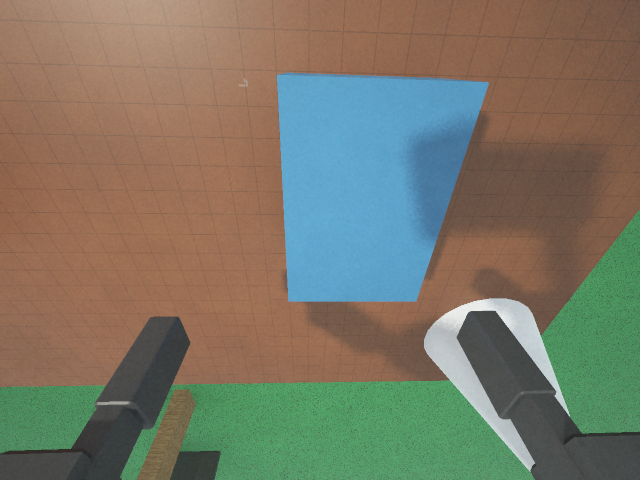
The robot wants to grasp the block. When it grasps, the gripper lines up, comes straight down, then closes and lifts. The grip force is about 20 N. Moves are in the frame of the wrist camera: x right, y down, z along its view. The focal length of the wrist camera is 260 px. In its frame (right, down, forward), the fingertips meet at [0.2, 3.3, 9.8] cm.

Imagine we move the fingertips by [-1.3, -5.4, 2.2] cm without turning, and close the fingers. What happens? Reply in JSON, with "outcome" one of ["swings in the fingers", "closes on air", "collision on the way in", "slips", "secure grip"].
{"outcome": "collision on the way in"}

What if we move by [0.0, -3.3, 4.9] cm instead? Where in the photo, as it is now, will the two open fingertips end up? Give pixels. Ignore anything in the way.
[230, 240] and [414, 238]
